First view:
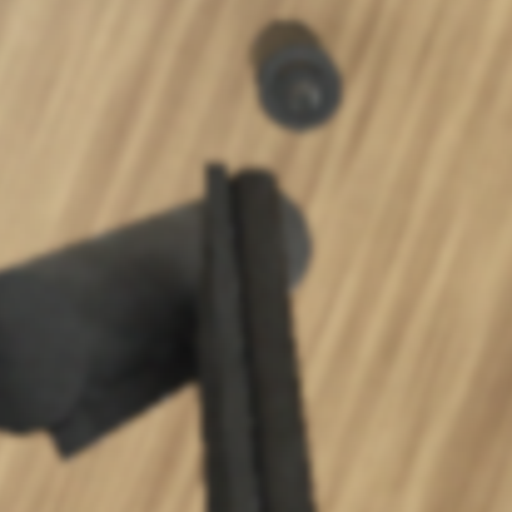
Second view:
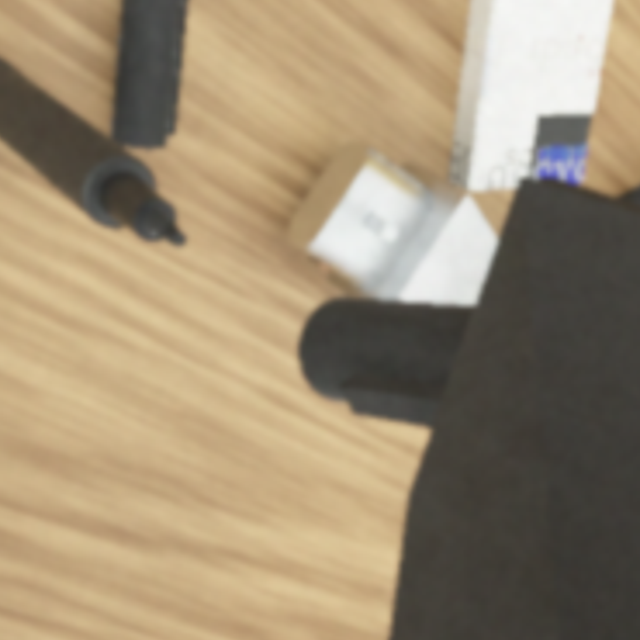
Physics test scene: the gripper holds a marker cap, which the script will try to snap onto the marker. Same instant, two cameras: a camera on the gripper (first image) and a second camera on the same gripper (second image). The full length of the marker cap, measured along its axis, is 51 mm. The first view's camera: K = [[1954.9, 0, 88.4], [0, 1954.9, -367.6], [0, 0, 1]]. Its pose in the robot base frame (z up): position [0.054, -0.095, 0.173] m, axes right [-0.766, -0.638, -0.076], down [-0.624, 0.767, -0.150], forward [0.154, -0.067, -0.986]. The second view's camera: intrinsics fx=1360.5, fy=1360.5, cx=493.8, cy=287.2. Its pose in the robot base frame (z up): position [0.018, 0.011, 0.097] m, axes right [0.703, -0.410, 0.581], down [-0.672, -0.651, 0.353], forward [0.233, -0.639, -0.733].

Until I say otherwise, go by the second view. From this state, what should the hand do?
Swing the marker cap's rear end 6° to the left and 18° toward the bottom of the picture, pivoting on its leading end. Move the marker cap 5.2 mm to the right and 8.5 mm toward the bottom of the picture. Then push it straight on.
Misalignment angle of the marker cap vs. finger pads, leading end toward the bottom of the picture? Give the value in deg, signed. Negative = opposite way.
23
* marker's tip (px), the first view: (304, 102)
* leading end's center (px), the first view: (256, 241)
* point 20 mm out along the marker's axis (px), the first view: (310, 118)
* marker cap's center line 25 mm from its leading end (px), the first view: (156, 287)
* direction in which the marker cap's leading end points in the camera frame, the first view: [0.40, 0.14, 0.91]
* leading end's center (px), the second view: (341, 348)
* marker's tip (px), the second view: (179, 240)
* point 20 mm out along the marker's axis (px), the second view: (245, 292)
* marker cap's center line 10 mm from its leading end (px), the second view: (398, 355)
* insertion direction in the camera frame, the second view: [-0.58, -0.35, 0.73]
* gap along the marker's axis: 53.9 mm
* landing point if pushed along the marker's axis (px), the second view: (135, 189)
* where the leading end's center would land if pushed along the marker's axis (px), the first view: (252, 169)
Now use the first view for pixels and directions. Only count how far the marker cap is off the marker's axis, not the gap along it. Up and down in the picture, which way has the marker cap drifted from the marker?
Down
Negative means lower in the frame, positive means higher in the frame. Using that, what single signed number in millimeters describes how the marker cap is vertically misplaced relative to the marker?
-7.8 mm
